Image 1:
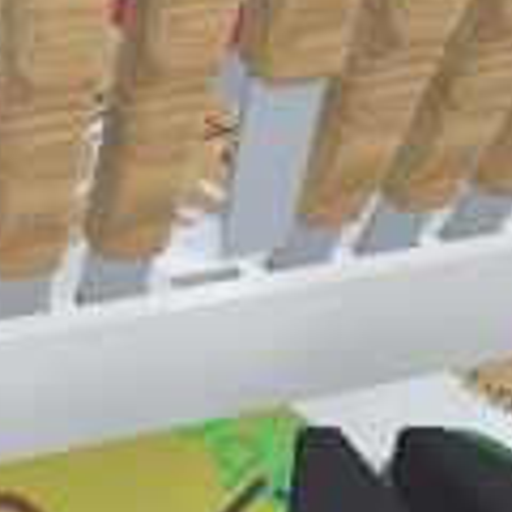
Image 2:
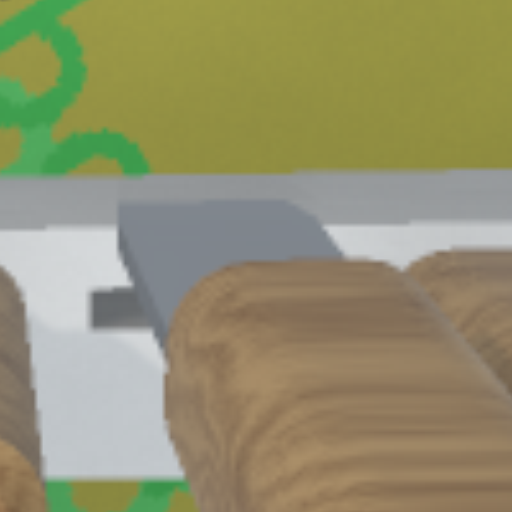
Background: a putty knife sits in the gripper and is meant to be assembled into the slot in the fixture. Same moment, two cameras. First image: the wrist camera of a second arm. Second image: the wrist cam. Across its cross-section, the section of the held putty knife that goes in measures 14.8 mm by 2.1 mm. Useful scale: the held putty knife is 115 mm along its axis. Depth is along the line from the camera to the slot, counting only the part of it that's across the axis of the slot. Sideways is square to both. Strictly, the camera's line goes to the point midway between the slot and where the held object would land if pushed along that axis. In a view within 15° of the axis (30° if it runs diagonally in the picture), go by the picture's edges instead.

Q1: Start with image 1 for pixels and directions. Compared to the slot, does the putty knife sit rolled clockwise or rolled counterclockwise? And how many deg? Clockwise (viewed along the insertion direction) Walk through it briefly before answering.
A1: Across its tip, its midline runs from [221, 258] to [280, 245]
Matched to the slot, that would run from [221, 258] to [280, 245]
So it's rolled about 0°
Answer: 0°
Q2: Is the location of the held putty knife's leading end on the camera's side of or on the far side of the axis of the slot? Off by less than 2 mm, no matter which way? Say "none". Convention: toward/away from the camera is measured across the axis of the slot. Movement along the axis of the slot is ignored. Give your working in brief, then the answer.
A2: Tip at [251, 252], slot at [206, 277]
Gap along the axis ≈ 18.7 mm
Pushed straight in, it lands at [227, 313]
Its miss has a component of 27.6 px towards the camera
Scale that way ≈ 3.37 px/mm
Offset = 27.6 / 3.37 = 8.2 mm
Answer: camera's side
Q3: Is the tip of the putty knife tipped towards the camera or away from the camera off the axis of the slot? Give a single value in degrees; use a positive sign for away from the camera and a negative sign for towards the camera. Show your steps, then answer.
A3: If it were straight, the putty knife would be seen about 47° from end-on
It's seen about 51° from end-on
Its rear end leans 51 - 47 = 4° away from the camera, so its tip points towards the camera
Answer: -4
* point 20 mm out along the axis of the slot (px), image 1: [229, 210]
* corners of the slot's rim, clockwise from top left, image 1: [168, 277], [236, 265], [243, 277], [174, 289]
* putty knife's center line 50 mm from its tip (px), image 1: [298, 16]
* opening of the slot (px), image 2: [183, 307]
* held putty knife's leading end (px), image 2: [200, 207]
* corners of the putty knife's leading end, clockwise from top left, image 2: [118, 203], [283, 198], [282, 212], [117, 216]
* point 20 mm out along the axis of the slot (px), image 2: [204, 345]
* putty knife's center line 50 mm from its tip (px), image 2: [321, 410]
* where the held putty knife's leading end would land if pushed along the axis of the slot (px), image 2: [181, 184]
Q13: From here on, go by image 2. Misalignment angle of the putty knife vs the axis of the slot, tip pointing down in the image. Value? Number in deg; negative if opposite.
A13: -8
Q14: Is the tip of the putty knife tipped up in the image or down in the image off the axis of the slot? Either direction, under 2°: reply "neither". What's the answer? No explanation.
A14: up
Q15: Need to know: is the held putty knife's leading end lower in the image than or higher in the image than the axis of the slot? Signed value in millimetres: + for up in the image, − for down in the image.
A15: +10.7
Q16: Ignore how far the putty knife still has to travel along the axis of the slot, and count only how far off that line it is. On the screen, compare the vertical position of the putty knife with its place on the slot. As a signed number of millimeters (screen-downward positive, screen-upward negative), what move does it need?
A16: +10.7 mm
